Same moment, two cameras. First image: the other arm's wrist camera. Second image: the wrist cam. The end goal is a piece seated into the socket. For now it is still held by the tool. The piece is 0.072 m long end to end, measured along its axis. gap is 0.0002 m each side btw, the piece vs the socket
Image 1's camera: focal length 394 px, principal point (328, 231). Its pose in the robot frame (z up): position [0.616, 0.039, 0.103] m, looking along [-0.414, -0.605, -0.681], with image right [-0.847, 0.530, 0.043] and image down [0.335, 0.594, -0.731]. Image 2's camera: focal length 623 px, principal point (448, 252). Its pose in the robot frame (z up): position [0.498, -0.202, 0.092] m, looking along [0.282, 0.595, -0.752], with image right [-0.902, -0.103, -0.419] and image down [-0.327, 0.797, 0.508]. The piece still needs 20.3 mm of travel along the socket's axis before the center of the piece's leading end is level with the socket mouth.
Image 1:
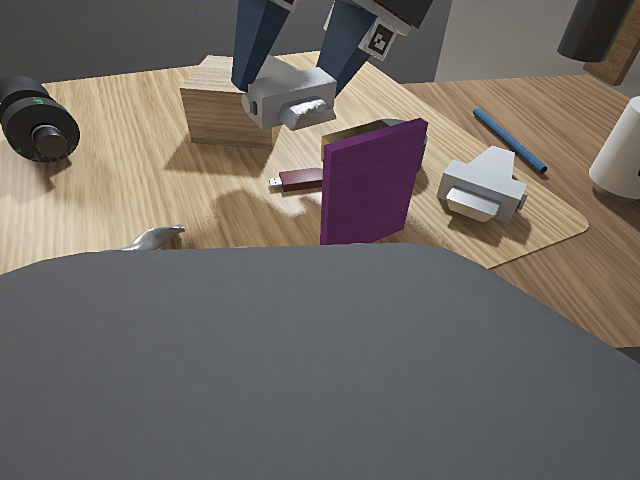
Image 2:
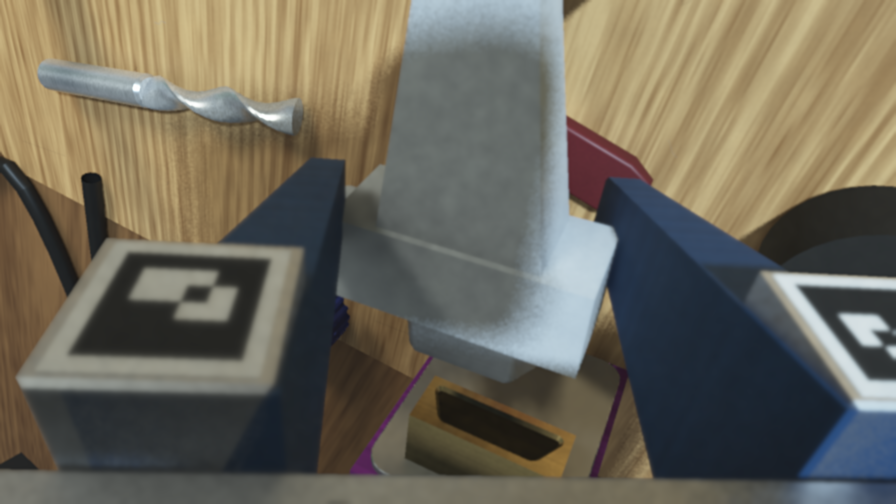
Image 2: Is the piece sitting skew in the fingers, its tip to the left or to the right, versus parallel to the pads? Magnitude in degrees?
right, 5°

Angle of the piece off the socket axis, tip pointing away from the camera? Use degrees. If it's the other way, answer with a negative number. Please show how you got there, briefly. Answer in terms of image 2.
Tip at (465, 354)
50 mm back along its center line: (480, 121)
If it were straight, that would be at (506, 113)
The difference has a component of 10.8 px nearer to the camera
At about 2.94 px/mm, that's 10.8 / 2.94 = 3.7 mm
Its tail end leans asin(3.7 / 50) = 4° that way, so its tip points further from the camera
Answer: 4

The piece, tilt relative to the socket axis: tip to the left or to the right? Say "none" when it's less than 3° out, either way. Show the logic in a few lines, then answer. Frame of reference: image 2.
Tip at (465, 354)
50 mm back along its center line: (480, 121)
If it were straight, that would be at (506, 113)
The difference has a component of 23.3 px to the left
At about 6.98 px/mm, that's 23.3 / 6.98 = 3.3 mm
Its tail end leans asin(3.3 / 50) = 4° that way, so its tip points to the right
Answer: right

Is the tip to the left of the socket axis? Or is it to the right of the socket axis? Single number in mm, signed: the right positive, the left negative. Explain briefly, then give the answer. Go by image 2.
Tip at (465, 354), socket at (492, 425)
Gap along the axis ≈ 20.3 mm
Pushed straight in, it lands at (454, 421)
Its miss has a component of 38.7 px to the left
Scale that way ≈ 4.73 px/mm
Offset = 38.7 / 4.73 = 8.2 mm
Answer: -8.2

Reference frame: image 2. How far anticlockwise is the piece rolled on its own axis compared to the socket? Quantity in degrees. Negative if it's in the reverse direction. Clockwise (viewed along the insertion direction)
1
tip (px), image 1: (315, 119)
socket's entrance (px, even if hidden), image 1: (351, 139)
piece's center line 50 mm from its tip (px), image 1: (266, 75)
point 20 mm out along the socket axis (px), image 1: (328, 121)
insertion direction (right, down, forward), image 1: [0.53, 0.59, -0.60]
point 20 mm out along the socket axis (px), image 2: (507, 360)
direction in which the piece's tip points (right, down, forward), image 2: [-0.02, 0.76, 0.64]
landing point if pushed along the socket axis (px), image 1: (338, 137)

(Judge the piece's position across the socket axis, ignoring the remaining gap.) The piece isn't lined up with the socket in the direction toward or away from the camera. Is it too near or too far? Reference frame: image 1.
Too near
